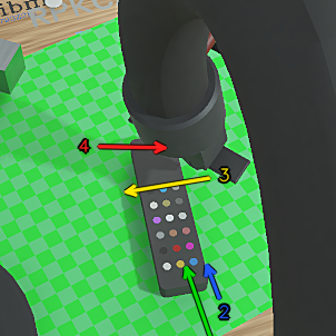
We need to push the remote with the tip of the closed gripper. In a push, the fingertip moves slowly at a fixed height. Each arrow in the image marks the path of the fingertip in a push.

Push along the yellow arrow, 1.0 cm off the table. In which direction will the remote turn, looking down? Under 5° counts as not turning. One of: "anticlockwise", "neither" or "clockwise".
anticlockwise
